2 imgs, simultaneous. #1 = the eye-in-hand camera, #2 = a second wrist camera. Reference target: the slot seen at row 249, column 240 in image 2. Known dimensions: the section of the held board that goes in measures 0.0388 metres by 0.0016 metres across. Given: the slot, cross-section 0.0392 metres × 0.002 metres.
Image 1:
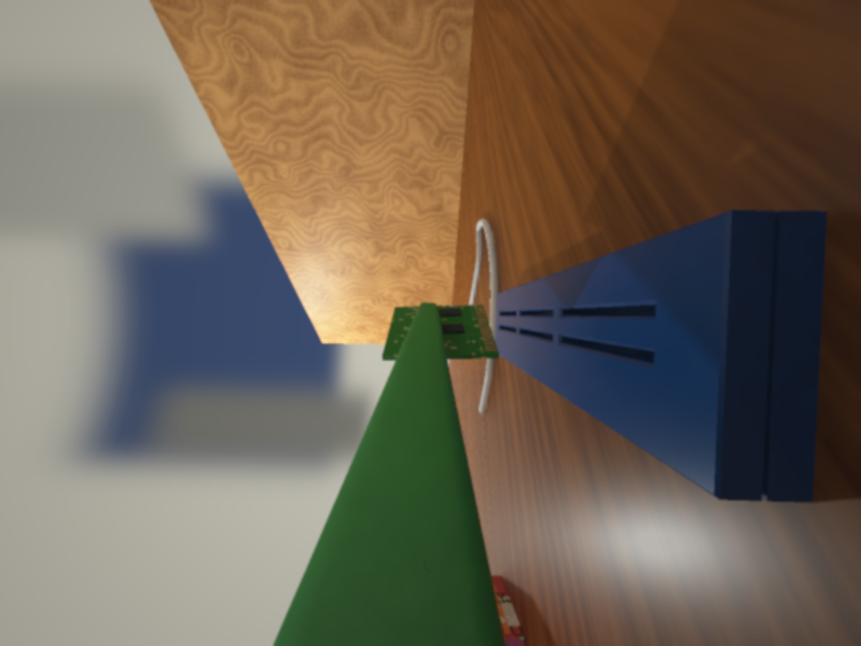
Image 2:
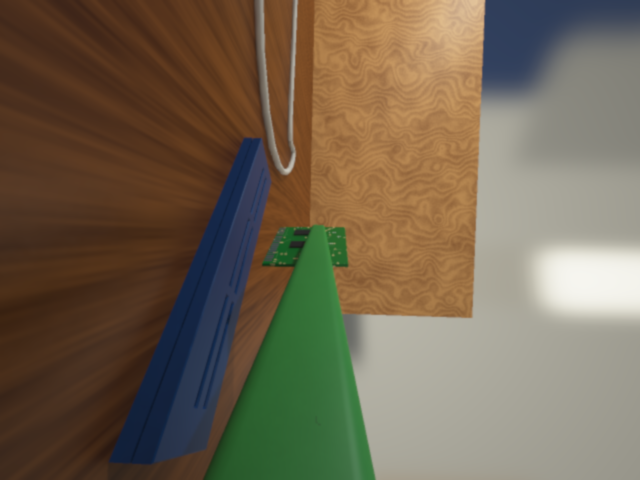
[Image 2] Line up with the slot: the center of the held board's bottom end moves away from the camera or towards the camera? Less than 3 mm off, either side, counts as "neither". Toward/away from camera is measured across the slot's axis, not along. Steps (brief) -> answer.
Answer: Image 2: leading end at [272, 244], slot at [240, 249]
Image 1: leading end at [490, 327], slot at [532, 333]
Let g be the gap along the axis, d the offset away from image 2's camera, and s the offset downward in image 2
s ≈ -2.9 mm
In image 2 it looks 15.1 mm out along the axis: 0.94 g + 0.34 d = 15.1
In image 1 it looks -2.0 mm across the axis (down is positive): -0.85 d - 0.52 s = -2.0
Solving: g = 14.6 mm, d = 4.1 mm
Answer: Towards
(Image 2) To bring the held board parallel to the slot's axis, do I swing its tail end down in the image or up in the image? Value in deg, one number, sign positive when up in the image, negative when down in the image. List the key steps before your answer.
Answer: Leading end at [272, 244]
30 mm back along its center line: [330, 244]
If it were straight, that would be at [330, 245]
The difference has a component of 1.3 px up in the image
At about 1.97 px/mm, that's 1.3 / 1.97 = 0.7 mm
Its tail end leans asin(0.7 / 30) = 1° that way, so its leading end points down in the image
Answer: -1
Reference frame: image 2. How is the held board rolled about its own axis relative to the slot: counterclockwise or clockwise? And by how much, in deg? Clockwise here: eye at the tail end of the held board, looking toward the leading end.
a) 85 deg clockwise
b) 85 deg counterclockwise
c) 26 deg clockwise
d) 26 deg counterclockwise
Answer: c
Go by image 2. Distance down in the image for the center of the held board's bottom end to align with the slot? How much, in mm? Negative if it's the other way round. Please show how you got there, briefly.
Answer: Leading end at [272, 244], slot at [240, 249]
Gap along the axis ≈ 14.6 mm
Pushed straight in, it lands at [244, 243]
Its miss has a component of 5.8 px up in the image
Scale that way ≈ 1.97 px/mm
Offset = 5.8 / 1.97 = 2.9 mm
Answer: +2.9
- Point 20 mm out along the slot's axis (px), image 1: [477, 332]
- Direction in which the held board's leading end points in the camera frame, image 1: [1.00, -0.02, -0.02]
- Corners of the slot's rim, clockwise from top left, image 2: [248, 218], [249, 220], [231, 286], [229, 284]
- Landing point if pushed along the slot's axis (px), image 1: [529, 328]
